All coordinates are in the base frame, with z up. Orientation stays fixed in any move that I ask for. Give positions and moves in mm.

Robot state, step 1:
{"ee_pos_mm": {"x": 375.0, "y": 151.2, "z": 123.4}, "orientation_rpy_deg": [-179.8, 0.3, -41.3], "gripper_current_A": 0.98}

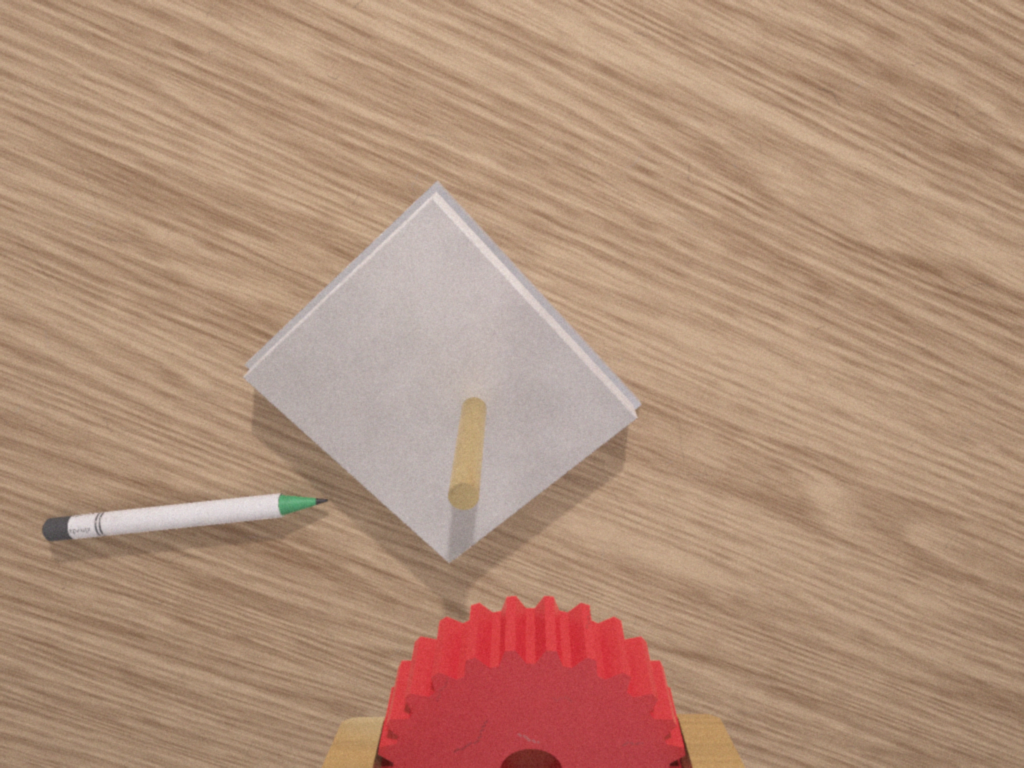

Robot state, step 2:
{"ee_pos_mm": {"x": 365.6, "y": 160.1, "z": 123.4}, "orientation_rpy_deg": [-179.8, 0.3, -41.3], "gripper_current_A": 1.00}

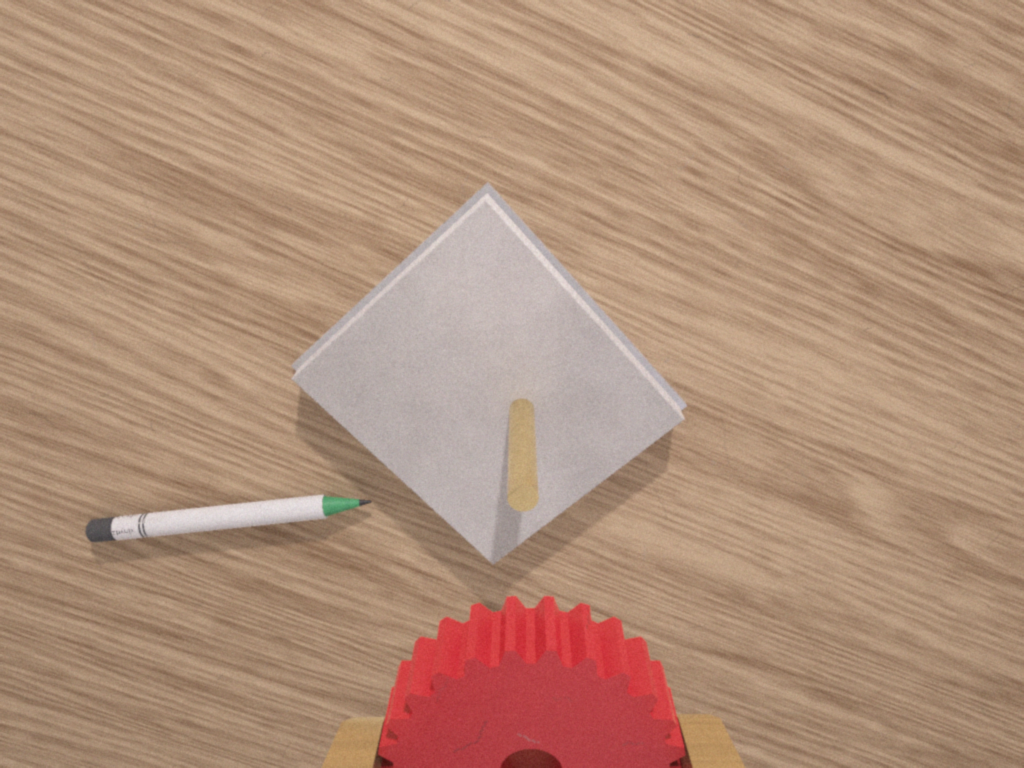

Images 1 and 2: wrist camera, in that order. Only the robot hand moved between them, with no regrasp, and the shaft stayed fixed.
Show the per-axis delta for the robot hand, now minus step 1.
{"x": -9.4, "y": 8.9, "z": 0.0}
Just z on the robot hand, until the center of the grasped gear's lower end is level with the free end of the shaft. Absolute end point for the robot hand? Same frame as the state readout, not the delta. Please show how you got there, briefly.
Now at {"x": 365.6, "y": 160.1, "z": 123.4}
Move by {"x": 0.0, "y": 0.0, "z": -61.2}
x: 365.6 + 0.0 = 365.6
y: 160.1 + 0.0 = 160.1
z: 123.4 - 61.2 = 62.2
Final answer: {"x": 365.6, "y": 160.1, "z": 62.2}
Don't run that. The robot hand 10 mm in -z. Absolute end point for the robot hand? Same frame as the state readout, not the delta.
{"x": 365.6, "y": 160.1, "z": 113.4}
